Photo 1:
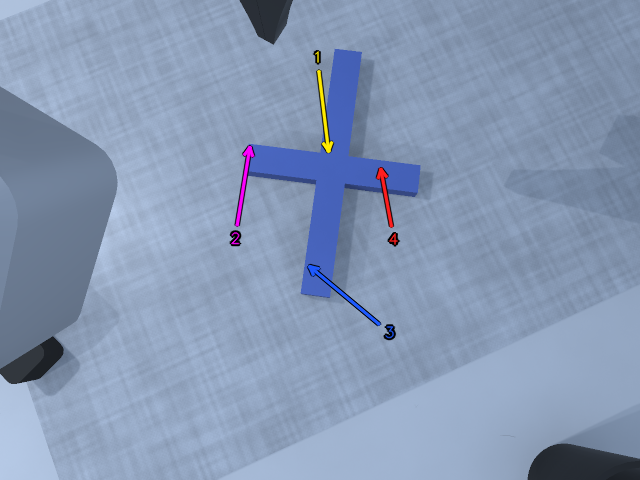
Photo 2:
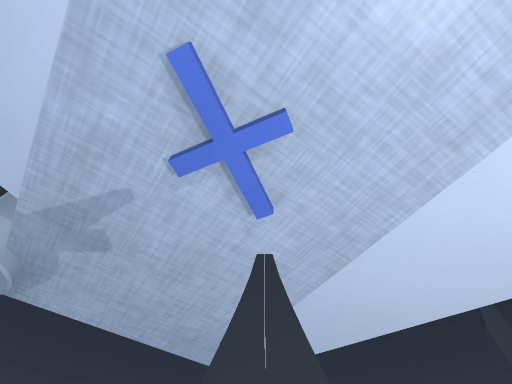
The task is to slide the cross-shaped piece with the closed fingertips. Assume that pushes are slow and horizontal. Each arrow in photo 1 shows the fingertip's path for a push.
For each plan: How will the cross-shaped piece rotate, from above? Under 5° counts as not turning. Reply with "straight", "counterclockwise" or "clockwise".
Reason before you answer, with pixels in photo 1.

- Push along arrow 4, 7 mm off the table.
Center of mass: (332, 170)
Path: (391, 226) to (380, 169)
Looking along the push, its line passes 31 mm right of the center of mass.
Pushing on the right turns it counterclockwise.
Answer: counterclockwise
